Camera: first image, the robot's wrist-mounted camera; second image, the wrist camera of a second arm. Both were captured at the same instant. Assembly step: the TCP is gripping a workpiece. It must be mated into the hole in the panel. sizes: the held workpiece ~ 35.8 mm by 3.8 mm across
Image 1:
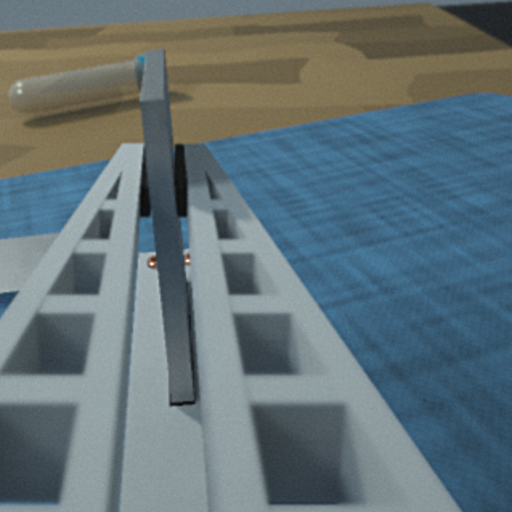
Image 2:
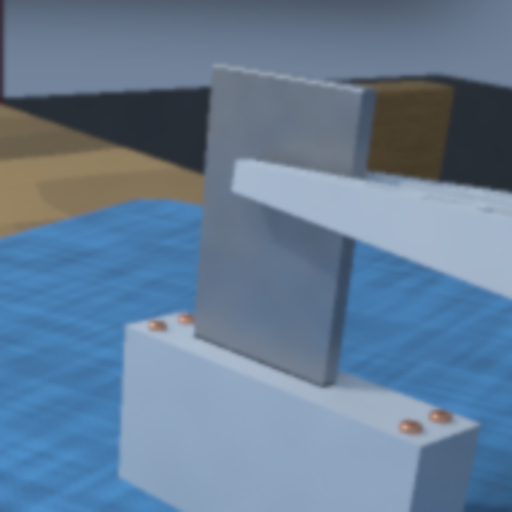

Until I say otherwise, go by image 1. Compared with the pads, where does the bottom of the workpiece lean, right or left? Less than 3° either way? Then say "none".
right

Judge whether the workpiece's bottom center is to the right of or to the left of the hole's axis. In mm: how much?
0 mm

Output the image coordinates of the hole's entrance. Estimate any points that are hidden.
[179, 333]

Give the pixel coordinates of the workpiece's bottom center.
[180, 332]

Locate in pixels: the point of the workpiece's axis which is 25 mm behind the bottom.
[168, 213]

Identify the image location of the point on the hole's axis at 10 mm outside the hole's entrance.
[175, 287]

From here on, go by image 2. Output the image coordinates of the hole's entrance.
[261, 358]

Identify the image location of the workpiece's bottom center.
[261, 357]

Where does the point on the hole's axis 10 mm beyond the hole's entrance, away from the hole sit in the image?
[266, 309]

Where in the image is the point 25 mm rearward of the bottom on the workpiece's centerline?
[274, 230]

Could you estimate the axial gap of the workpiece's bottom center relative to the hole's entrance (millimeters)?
0

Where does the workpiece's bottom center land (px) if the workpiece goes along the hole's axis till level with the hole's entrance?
[261, 358]

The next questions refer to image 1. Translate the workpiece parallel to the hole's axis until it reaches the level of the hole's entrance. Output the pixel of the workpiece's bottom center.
[180, 332]
